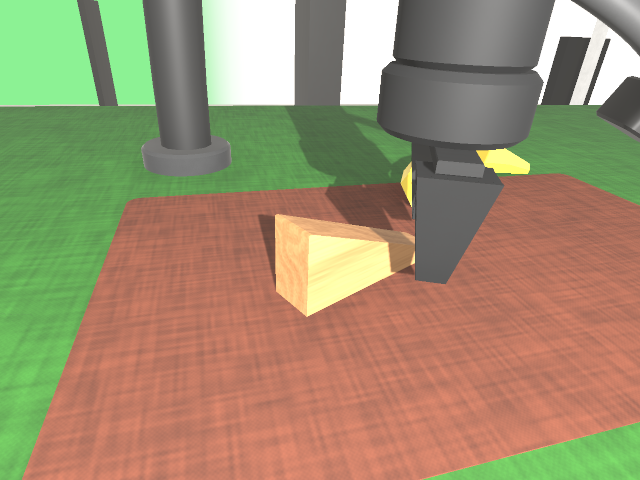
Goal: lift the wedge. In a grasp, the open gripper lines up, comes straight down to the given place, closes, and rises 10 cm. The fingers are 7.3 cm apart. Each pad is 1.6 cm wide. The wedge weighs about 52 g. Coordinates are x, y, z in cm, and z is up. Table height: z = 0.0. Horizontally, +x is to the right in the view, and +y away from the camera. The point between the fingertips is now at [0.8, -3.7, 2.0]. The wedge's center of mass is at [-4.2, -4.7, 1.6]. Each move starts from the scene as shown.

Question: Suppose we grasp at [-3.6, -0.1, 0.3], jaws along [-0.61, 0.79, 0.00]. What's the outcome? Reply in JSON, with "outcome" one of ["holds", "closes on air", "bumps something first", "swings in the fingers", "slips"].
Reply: {"outcome": "bumps something first"}

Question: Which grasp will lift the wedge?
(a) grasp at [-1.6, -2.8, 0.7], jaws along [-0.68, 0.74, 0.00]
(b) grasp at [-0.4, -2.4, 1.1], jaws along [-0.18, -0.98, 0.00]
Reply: (a)

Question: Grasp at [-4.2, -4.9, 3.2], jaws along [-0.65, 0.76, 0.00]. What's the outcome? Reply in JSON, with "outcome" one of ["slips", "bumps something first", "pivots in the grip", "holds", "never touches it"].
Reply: {"outcome": "holds"}

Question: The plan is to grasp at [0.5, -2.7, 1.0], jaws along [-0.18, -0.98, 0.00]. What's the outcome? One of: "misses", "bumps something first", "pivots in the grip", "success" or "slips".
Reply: slips

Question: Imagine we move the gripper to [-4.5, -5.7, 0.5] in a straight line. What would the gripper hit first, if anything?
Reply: The wedge

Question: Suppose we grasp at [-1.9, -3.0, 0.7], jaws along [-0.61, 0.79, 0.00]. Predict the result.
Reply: It's held firmly, and lifts cleanly.

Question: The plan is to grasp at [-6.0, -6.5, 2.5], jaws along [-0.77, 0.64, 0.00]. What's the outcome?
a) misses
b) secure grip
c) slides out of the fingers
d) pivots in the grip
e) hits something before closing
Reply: b

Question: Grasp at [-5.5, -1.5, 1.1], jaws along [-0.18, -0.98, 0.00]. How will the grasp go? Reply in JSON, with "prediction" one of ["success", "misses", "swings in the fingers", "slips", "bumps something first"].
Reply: {"prediction": "bumps something first"}

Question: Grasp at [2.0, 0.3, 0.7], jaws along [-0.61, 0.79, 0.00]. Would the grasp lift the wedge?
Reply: No

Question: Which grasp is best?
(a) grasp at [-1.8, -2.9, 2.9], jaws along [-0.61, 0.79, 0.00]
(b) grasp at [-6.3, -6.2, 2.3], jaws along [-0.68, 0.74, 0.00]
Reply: (b)

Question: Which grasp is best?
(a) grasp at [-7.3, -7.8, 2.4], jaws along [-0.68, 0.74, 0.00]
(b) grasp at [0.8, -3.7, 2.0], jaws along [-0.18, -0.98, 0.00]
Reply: (a)
